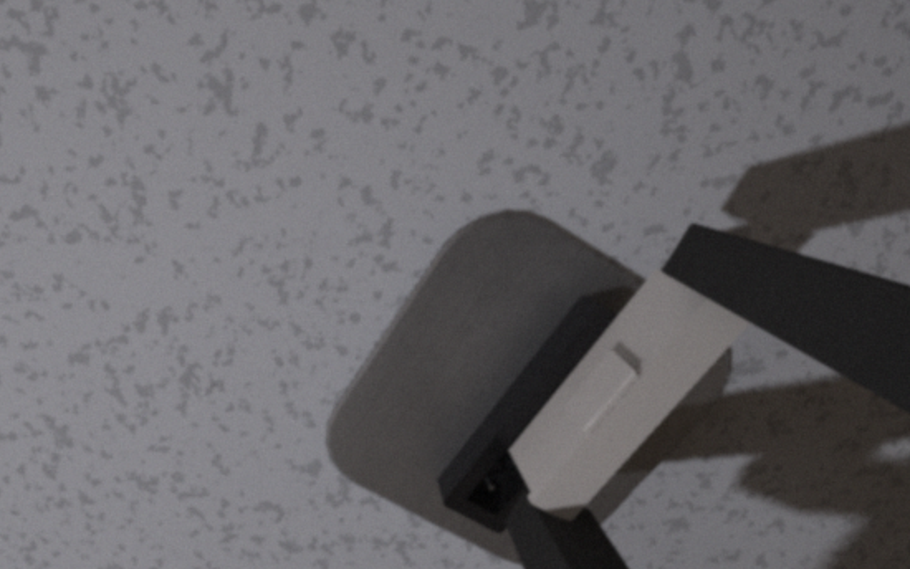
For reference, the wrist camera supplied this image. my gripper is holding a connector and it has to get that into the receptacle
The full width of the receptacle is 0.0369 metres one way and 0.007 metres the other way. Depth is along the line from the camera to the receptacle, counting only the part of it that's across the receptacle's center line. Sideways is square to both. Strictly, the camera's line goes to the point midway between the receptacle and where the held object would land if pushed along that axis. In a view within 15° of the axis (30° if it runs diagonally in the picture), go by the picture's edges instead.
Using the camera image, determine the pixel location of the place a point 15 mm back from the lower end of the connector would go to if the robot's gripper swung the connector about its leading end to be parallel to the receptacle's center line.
(631, 414)

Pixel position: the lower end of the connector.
(593, 373)

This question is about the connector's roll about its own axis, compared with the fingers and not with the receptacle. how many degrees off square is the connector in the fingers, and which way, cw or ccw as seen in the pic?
9° cw

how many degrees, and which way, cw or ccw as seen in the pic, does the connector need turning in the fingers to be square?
9° ccw

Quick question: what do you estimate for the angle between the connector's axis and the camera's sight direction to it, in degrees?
31°

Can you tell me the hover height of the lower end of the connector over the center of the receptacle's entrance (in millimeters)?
0.3 mm

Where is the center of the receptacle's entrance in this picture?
(546, 430)

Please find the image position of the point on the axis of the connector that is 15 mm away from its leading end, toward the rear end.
(631, 413)

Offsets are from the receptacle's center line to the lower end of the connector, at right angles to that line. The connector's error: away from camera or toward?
Toward the camera.

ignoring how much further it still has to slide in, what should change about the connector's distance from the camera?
make it farther

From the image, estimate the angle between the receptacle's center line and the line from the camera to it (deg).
32°
